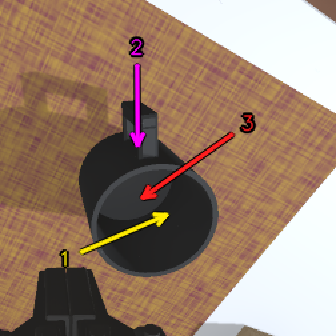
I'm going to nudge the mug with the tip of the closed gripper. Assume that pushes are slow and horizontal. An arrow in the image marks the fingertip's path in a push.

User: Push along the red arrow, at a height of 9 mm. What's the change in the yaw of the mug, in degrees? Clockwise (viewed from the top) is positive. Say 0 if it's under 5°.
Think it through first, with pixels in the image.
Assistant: The push goes from [231, 134] to [143, 197].
In the image, it goes mostly left.
The center of mass is at [136, 187]. Projected to the push's height, it's at [128, 175].
The push's line passes below the center of mass.
Pushing left, below the center of mass, turns it clockwise.
Answer: 48
